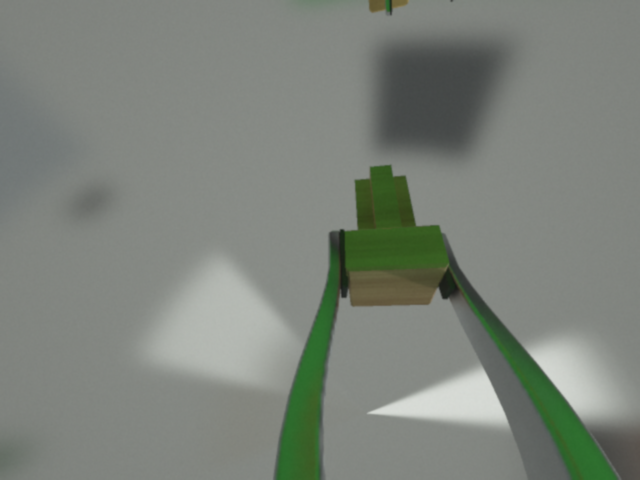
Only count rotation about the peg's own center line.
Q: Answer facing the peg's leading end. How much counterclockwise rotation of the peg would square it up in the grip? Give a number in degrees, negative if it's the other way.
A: 8
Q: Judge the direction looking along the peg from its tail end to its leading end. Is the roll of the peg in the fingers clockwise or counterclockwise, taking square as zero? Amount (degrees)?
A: Counterclockwise, 8°
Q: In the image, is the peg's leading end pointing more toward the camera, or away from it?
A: Away
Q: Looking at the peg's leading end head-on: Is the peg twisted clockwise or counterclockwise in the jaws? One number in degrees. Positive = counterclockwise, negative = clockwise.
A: -8
